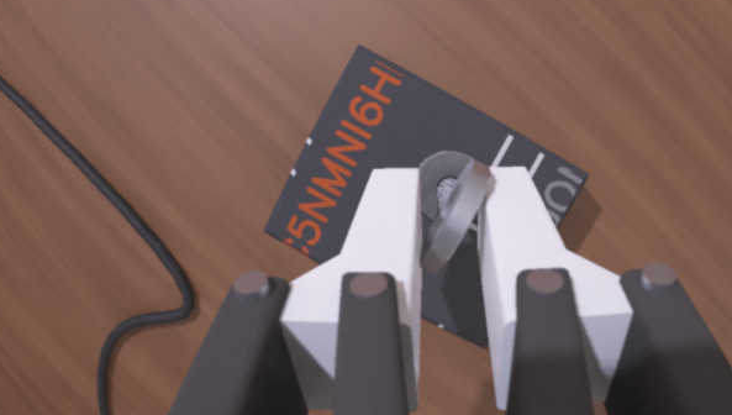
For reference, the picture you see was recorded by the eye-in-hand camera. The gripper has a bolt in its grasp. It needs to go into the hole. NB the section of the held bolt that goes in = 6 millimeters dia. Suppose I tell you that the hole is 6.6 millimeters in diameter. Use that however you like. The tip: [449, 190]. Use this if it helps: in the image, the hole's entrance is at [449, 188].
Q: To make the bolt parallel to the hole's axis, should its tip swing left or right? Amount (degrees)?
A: 0°

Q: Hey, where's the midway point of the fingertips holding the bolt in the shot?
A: [449, 210]

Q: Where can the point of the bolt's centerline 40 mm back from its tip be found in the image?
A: [454, 226]

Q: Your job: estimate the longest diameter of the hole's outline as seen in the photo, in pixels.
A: 27 px

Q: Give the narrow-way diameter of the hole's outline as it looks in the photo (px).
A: 26 px

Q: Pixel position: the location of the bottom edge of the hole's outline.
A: [449, 202]

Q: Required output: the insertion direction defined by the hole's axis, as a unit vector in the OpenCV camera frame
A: [-0.03, -0.12, 0.99]

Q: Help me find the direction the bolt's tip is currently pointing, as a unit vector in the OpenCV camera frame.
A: [-0.03, -0.12, 0.99]

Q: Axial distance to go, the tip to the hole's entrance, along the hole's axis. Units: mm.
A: Hard to tell from nearly end-on: roughly 0 to 12 mm. A look from the side would help.

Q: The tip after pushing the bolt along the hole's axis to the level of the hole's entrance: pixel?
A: [449, 189]
